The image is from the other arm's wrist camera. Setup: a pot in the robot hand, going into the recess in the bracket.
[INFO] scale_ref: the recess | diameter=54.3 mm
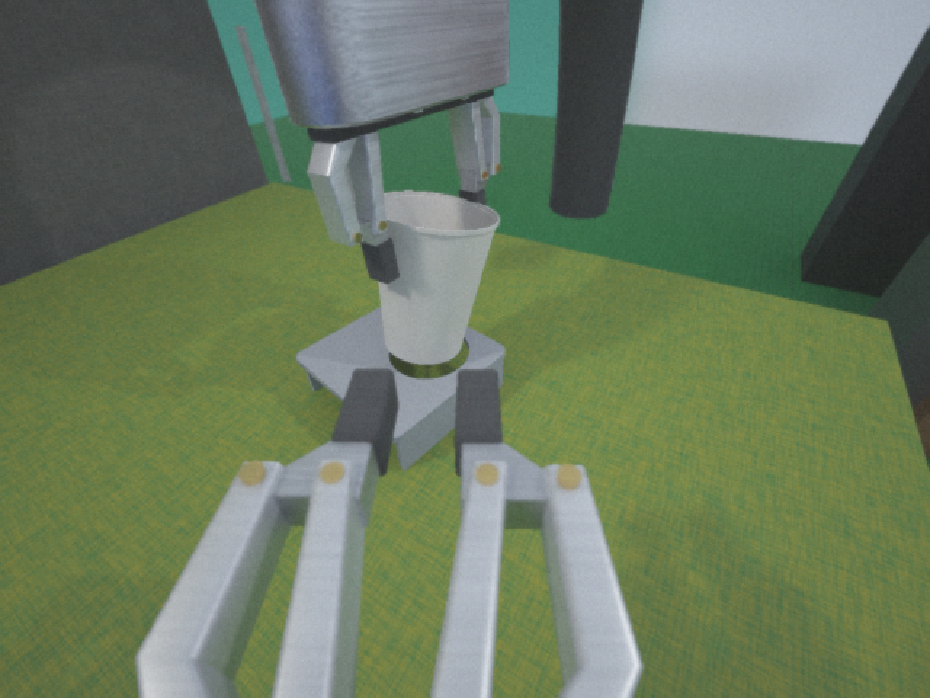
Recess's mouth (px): [429, 350]
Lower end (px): [423, 341]
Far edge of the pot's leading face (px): [420, 322]
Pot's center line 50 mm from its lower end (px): [429, 271]
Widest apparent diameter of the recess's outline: 81 px
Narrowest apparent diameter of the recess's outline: 52 px
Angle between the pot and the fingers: 13°
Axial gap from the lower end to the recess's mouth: 7 mm
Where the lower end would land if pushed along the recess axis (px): [424, 349]
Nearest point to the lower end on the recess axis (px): [428, 342]
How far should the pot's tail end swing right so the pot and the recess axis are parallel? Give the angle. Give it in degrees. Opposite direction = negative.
-10
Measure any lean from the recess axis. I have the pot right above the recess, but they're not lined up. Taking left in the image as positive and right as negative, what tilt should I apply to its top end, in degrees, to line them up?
10°
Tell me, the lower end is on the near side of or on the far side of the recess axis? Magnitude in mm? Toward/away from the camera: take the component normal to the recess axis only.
Far side, 1 mm
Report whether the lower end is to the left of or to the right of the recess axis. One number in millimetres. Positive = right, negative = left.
-3
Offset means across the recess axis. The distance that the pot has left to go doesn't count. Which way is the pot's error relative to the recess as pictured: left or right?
Left
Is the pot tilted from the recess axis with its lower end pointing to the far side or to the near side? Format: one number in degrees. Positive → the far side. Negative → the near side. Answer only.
-6
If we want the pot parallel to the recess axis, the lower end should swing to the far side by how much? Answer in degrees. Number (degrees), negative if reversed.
6
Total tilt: 12°
